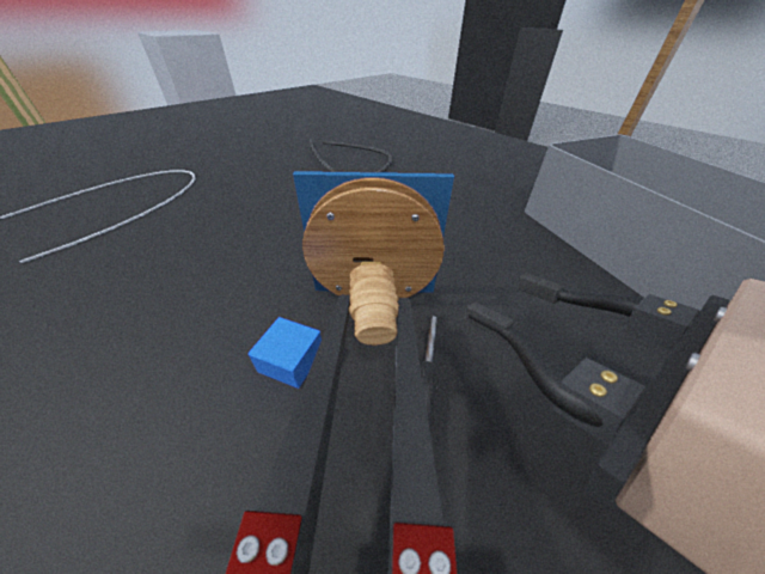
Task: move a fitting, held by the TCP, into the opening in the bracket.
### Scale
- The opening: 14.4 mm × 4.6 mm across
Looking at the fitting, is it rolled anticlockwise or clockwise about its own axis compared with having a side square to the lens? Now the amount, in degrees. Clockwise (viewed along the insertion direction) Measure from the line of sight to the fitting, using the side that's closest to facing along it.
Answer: Clockwise, 3 degrees

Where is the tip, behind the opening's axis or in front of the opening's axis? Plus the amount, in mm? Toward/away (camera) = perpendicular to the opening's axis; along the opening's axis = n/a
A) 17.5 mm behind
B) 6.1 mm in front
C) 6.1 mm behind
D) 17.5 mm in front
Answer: B

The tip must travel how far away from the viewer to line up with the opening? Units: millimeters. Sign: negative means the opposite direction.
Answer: 6.1

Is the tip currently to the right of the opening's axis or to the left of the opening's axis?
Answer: Right

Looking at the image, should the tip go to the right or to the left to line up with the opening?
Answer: Left
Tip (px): (370, 263)
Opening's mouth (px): (363, 260)
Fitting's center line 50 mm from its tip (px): (375, 318)
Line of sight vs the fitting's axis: 34 degrees
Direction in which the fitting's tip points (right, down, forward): [-0.07, -0.62, 0.78]
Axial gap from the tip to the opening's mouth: 10.8 mm
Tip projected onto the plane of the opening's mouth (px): (371, 253)
